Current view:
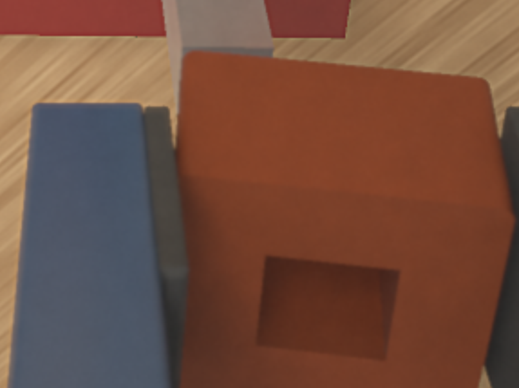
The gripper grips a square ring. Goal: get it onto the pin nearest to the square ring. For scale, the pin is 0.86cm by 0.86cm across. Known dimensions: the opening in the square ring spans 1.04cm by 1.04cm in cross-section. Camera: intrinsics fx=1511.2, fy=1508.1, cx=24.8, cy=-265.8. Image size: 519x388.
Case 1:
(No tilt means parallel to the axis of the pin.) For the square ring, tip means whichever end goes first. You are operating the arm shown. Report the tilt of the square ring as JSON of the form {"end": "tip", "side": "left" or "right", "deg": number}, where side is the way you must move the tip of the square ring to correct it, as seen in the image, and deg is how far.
{"end": "tip", "side": "left", "deg": 8}

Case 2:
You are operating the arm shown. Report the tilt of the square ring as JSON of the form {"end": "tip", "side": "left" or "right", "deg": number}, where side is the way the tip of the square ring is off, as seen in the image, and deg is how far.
{"end": "tip", "side": "right", "deg": 8}

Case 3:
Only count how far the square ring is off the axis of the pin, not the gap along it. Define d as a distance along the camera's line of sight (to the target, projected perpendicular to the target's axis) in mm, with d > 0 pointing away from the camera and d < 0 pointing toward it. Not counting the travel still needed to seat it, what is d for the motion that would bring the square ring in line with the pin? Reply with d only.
-1.7

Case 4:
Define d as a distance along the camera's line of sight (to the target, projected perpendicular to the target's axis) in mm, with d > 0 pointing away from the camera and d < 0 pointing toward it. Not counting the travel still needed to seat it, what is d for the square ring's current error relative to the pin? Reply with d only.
1.7

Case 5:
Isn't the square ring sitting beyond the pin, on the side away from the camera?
Yes

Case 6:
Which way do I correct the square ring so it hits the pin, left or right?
left

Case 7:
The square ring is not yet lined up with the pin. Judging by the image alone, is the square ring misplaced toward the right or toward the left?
Toward the right
